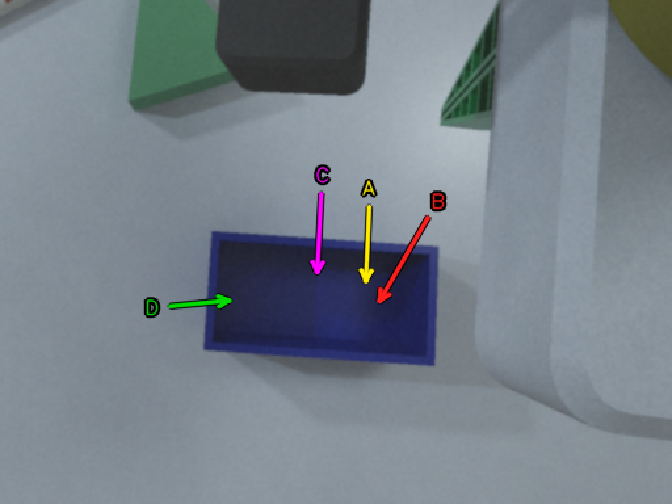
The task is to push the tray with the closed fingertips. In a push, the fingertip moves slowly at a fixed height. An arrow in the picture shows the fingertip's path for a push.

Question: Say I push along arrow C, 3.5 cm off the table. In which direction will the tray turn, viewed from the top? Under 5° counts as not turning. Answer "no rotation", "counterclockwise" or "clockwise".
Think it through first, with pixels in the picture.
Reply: The push goes from [321, 193] to [317, 272].
In the picture, it goes mostly down.
The center of mass is at [313, 294].
The push's line passes through the center of mass.
Pushing down, through the center of mass, slides it with almost no turn.
Answer: no rotation
